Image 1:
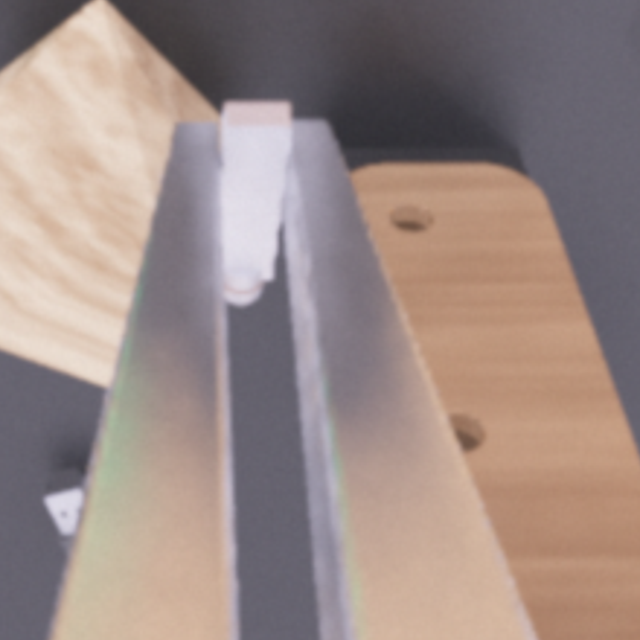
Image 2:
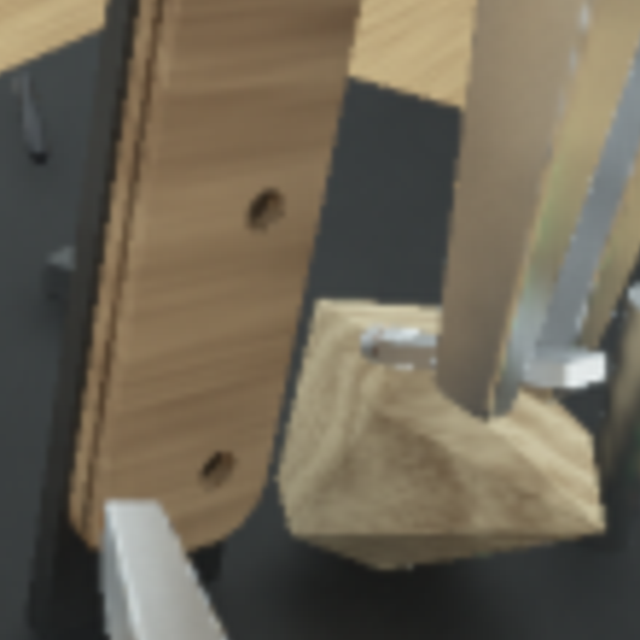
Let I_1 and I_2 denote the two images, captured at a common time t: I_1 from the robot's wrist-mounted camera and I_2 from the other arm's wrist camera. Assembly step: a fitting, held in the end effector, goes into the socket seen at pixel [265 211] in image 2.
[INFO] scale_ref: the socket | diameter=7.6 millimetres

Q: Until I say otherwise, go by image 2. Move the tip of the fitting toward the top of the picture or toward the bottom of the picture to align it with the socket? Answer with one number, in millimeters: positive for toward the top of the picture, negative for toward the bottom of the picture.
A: +9

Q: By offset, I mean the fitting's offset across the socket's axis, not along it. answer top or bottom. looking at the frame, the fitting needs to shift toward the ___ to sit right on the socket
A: top

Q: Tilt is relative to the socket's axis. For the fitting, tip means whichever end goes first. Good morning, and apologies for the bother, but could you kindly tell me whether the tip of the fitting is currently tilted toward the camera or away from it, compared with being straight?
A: Away

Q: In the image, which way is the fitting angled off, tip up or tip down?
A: Tip down

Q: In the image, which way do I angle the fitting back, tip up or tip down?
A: Tip up

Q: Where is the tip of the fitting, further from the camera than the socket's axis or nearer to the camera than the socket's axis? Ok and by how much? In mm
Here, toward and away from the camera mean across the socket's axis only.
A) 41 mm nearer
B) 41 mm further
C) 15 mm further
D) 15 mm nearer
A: B

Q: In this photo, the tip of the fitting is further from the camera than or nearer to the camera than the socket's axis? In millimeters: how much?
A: further, 41 mm
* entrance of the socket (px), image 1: (457, 431)
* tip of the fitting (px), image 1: (240, 284)
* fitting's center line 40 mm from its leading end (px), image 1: (255, 143)
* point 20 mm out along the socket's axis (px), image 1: (471, 323)
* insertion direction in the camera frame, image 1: [-0.02, 0.88, 0.48]
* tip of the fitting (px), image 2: (374, 343)
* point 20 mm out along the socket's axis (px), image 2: (350, 263)
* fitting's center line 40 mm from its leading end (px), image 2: (552, 366)
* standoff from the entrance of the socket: 3 mm
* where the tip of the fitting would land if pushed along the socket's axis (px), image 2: (364, 337)
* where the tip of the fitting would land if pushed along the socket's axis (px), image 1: (239, 297)
